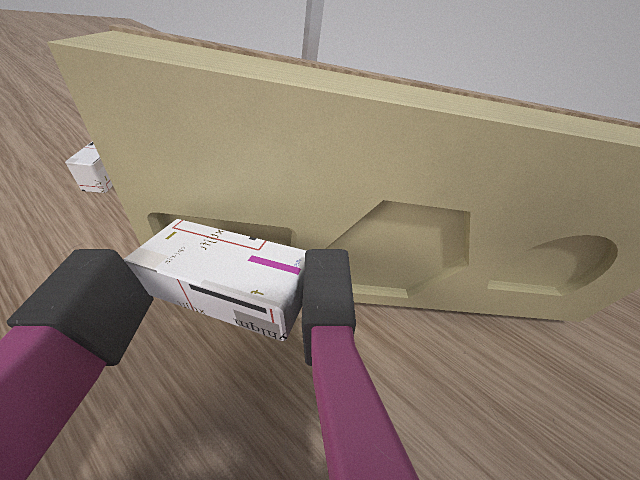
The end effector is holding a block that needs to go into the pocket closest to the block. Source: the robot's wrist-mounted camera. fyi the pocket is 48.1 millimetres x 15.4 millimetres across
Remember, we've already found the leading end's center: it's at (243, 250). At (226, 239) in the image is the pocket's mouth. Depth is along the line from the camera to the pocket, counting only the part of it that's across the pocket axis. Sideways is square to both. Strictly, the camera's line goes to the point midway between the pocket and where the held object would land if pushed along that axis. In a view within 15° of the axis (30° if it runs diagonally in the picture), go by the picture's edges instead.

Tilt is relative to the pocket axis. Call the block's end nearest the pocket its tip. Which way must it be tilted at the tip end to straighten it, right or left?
left
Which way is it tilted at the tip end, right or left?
right
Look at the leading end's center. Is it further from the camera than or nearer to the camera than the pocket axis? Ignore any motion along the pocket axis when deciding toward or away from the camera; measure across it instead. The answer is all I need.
nearer
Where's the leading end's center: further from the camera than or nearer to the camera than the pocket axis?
nearer
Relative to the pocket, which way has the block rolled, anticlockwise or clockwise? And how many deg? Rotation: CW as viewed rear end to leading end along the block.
anticlockwise, 9°
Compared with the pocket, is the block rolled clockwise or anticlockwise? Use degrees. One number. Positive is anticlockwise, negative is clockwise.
9
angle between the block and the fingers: 19°
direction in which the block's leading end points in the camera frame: [0.33, -0.60, 0.73]
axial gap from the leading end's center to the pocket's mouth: 0.012 m
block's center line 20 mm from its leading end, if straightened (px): (227, 306)
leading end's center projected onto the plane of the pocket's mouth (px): (251, 225)
